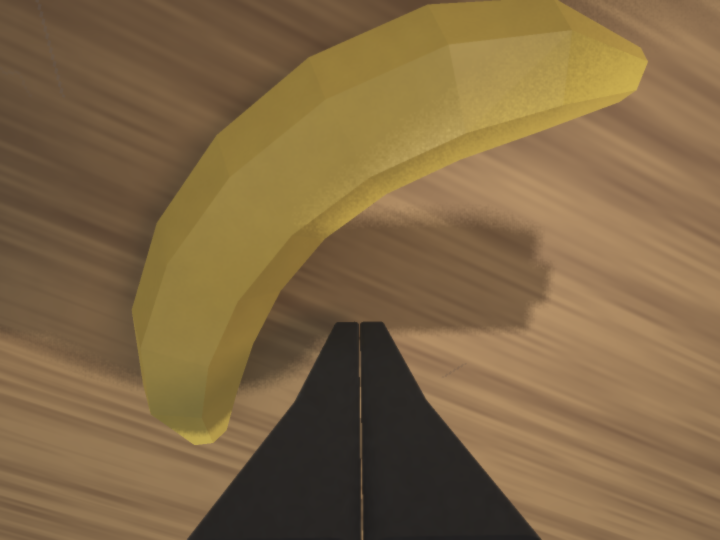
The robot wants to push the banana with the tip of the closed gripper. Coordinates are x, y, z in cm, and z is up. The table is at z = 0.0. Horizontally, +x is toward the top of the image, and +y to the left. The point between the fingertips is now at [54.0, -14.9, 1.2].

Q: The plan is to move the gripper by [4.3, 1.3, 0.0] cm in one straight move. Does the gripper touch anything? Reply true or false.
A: true
